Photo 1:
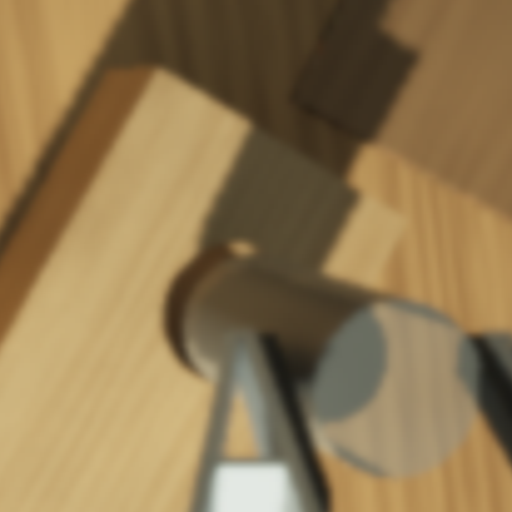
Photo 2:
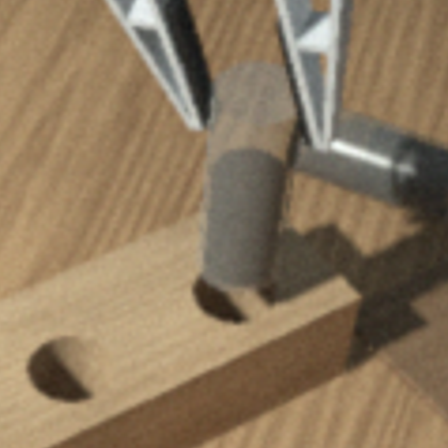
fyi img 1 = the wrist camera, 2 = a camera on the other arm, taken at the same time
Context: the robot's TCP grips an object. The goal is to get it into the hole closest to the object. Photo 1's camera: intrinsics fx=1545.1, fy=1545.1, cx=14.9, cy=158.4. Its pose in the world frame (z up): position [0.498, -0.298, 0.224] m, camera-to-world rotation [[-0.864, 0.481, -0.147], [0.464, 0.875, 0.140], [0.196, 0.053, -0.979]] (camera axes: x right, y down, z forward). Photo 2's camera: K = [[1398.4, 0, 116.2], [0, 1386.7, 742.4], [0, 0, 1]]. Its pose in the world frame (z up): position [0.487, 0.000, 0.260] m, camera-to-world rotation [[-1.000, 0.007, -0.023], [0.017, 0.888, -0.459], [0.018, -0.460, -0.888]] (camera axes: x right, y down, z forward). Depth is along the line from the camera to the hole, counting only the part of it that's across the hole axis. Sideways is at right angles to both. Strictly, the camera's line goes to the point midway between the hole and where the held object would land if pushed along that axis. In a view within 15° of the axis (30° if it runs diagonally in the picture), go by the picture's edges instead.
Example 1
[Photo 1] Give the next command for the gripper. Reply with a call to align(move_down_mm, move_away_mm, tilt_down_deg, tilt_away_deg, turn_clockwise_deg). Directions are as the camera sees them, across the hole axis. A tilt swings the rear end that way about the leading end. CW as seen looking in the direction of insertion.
align(0.0, 0.0, 0, 0, 0)
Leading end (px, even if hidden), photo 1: [249, 323]
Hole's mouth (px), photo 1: [230, 314]
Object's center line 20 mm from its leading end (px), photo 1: [308, 349]
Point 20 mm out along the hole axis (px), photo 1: [284, 338]
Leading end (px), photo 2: [238, 266]
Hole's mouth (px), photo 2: [234, 292]
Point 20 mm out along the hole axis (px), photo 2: [243, 223]
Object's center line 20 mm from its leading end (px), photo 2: [247, 193]
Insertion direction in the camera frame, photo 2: [-0.02, 0.46, 0.89]
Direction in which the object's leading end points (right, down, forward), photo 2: [-0.02, 0.46, 0.89]
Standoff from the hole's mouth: 8 mm
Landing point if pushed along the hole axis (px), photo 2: [234, 292]
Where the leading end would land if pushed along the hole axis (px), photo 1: [230, 314]
